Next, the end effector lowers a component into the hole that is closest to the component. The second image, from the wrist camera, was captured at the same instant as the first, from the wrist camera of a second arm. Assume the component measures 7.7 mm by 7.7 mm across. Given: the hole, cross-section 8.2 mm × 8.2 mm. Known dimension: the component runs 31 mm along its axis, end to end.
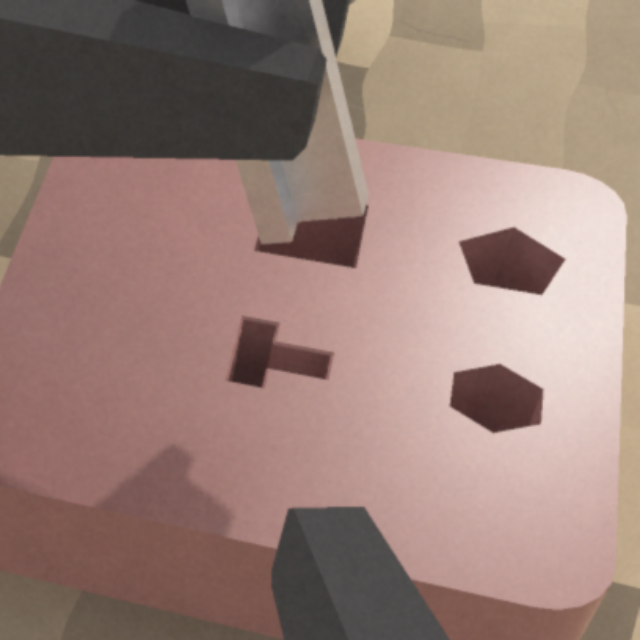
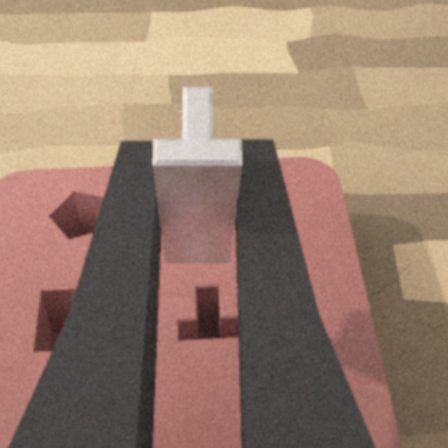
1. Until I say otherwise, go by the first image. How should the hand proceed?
Swing the component's top 21 deg right, pivoting on its leading end. Turn it 3 deg counterclockwise, as seen from its top. Shift the component 1.1 mm closer to the camera. Then push it straight in.
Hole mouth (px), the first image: (282, 356)
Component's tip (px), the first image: (318, 212)
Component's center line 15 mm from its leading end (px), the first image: (277, 60)
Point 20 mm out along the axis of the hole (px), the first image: (320, 182)
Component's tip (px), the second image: (197, 233)
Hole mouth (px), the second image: (208, 311)
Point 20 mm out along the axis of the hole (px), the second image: (205, 214)
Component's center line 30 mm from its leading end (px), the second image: (197, 128)
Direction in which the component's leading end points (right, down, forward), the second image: [-0.01, 0.45, 0.89]
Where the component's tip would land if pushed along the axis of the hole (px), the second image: (200, 309)
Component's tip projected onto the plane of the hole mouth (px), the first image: (287, 349)
